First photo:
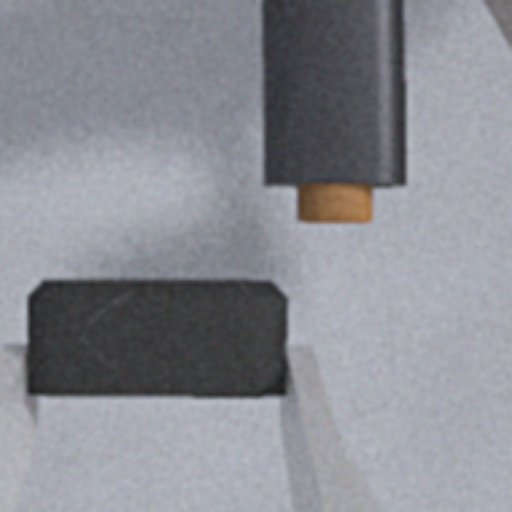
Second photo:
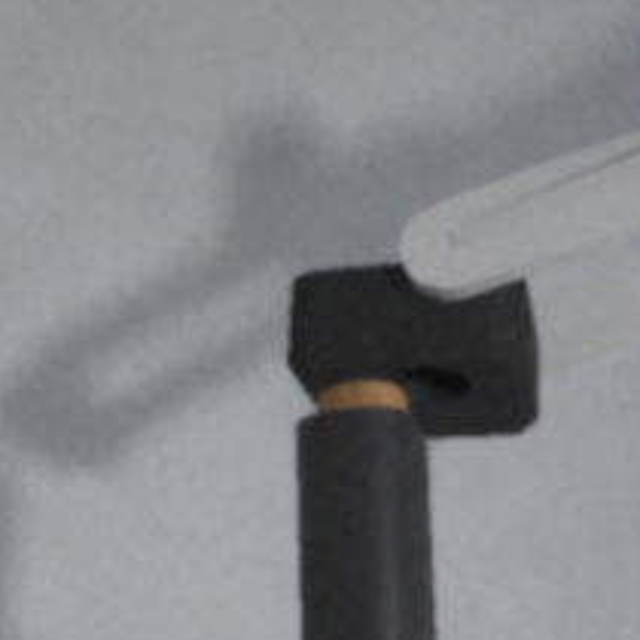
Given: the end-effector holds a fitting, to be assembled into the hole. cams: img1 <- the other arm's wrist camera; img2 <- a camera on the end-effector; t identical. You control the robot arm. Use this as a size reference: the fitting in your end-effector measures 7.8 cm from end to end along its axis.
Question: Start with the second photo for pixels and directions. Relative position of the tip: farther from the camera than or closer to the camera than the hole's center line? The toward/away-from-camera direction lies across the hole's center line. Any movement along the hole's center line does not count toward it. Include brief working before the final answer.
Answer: The second photo: tip at (362, 397), hole at (427, 385)
The first photo: tip at (334, 222), hole at (210, 282)
Let g be the gap along the axis, d the offset away from the second photo's camera, and s the offset to the right in the second photo
s ≈ -9.3 mm
In the second photo it looks 1.8 mm out along the axis: 0.92 g + 0.39 d + 0.01 s = 1.8
In the first photo it looks 19.2 mm across the axis (right is positive): -0.98 d - 0.19 s = 19.2
Solving: g = 9.6 mm, d = -17.8 mm
=> Closer

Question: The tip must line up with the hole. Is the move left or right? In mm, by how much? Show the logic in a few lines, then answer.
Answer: Tip at (362, 397), hole at (427, 385)
Gap along the axis ≈ 9.6 mm
Pushed straight in, it lands at (365, 333)
Its miss has a component of 64.0 px left
Scale that way ≈ 6.9 px/mm
Offset = 64.0 / 6.9 = 9.3 mm
=> Right, 9.3 mm

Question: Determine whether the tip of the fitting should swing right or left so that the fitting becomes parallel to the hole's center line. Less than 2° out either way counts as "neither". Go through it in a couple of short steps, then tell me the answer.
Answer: Tip at (362, 397)
30 mm back along its center line: (370, 612)
If it were straight, that would be at (355, 613)
The difference has a component of 14.9 px right
At about 7.71 px/mm, that's 14.9 / 7.71 = 1.9 mm
Its back end leans asin(1.9 / 30) = 4° that way, so its tip points left
=> Right
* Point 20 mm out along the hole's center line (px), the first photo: (211, 149)
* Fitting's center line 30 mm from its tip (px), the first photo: (333, 33)
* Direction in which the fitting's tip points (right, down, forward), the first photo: [0.00, 0.99, 0.10]
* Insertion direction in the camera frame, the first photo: [-0.01, 1.00, 0.04]
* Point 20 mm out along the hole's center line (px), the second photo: (424, 509)
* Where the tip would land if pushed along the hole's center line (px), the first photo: (334, 284)

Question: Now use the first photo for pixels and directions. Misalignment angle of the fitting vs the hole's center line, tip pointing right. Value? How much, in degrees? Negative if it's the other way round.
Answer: 0
